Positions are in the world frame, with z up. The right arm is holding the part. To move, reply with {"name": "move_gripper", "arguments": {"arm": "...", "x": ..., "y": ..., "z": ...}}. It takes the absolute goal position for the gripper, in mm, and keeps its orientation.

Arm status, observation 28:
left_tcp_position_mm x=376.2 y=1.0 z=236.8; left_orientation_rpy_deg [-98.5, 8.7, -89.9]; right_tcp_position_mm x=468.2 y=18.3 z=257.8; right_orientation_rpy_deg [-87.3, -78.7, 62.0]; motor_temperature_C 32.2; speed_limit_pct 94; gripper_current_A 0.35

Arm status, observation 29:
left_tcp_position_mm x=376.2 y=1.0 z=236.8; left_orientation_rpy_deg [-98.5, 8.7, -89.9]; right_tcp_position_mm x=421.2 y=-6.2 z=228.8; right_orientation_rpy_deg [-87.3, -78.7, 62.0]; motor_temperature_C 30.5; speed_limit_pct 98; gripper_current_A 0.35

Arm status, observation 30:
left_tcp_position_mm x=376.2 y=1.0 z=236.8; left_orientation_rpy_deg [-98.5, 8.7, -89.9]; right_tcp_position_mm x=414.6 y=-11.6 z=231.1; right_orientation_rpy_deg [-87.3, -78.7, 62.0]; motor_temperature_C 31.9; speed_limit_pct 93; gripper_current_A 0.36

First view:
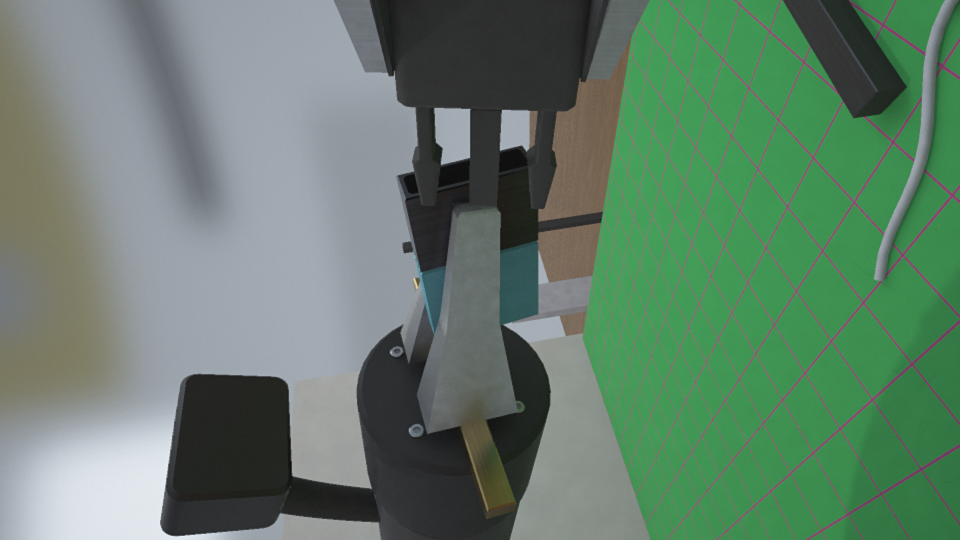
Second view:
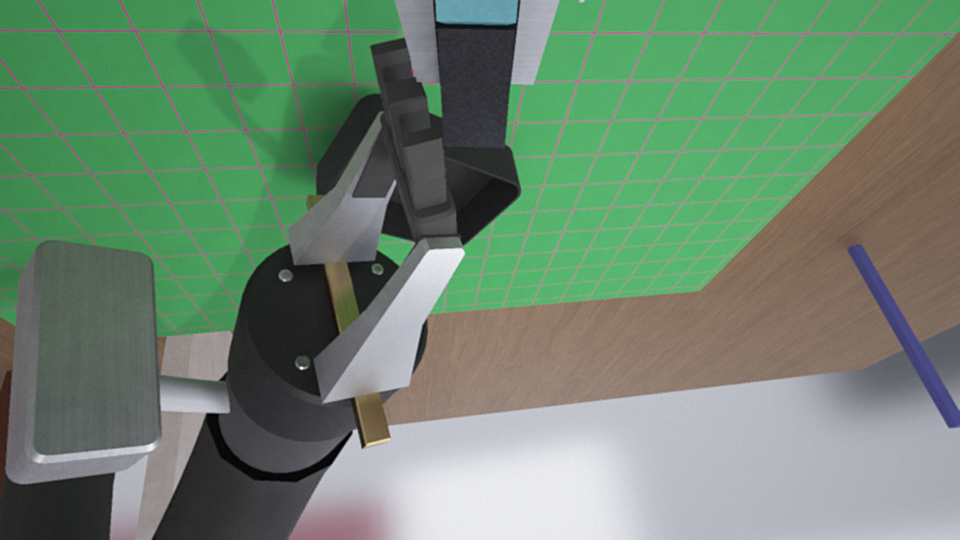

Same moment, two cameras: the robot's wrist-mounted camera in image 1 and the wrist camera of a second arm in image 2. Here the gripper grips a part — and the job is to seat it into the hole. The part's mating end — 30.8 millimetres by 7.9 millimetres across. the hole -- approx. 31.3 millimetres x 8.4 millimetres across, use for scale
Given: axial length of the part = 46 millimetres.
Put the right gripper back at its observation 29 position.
{"name": "move_gripper", "arguments": {"arm": "right", "x": 421.2, "y": -6.2, "z": 228.8}}
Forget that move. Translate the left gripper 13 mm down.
{"name": "move_gripper", "arguments": {"arm": "left", "x": 376.2, "y": 1.0, "z": 223.8}}
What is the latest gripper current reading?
0.36 A
